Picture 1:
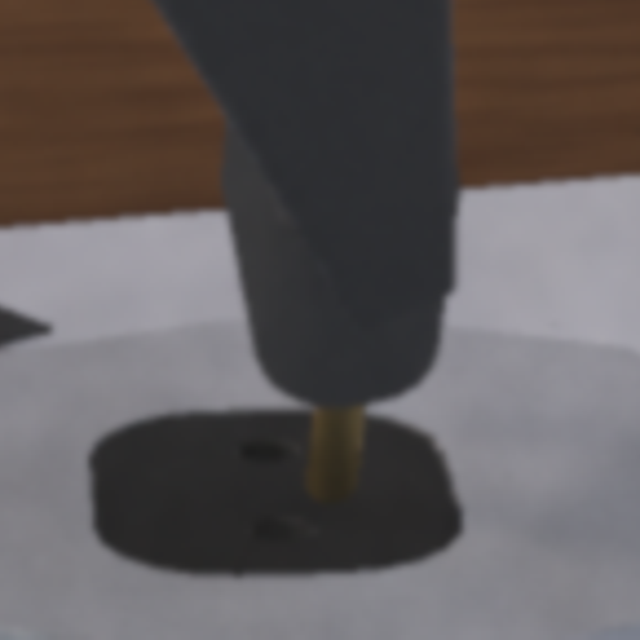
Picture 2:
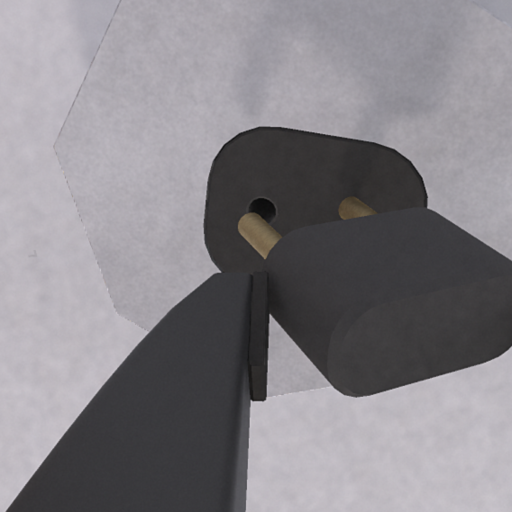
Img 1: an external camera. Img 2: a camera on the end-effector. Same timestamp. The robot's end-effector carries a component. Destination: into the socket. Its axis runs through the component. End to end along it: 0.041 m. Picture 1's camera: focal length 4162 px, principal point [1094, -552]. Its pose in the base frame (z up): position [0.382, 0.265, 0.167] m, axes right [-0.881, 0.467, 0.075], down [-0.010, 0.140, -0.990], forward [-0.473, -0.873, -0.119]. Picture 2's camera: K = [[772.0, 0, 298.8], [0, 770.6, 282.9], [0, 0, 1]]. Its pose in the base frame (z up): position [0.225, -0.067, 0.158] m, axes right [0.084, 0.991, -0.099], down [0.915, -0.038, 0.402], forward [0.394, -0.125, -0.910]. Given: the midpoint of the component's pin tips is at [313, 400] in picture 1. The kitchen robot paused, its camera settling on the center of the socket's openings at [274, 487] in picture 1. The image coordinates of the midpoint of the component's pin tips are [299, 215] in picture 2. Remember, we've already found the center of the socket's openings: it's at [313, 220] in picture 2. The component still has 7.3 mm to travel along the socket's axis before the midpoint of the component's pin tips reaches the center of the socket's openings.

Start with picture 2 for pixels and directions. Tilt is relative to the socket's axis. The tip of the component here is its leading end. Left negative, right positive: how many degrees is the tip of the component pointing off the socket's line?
-32.3°

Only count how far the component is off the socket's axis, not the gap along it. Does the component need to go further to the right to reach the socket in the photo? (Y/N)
Y

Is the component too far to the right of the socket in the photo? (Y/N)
N

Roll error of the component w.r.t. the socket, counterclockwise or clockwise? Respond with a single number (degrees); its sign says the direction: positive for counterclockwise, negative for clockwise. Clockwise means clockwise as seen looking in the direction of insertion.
7.1

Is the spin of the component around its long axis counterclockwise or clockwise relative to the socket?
Counterclockwise

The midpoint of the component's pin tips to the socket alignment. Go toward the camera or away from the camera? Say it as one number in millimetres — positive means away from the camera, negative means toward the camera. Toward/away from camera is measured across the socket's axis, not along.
2.9

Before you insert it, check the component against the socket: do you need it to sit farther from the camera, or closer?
Farther
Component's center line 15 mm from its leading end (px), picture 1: [324, 294]
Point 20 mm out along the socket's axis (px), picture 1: [286, 272]
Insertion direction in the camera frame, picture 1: [-0.08, 0.99, 0.12]
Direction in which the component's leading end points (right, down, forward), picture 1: [-0.18, 0.76, 0.62]
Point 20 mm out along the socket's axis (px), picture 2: [302, 261]
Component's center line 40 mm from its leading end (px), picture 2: [434, 329]
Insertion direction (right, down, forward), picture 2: [0.10, -0.40, 0.91]
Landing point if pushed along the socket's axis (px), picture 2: [303, 202]
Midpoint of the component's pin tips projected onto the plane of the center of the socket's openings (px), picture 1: [309, 478]
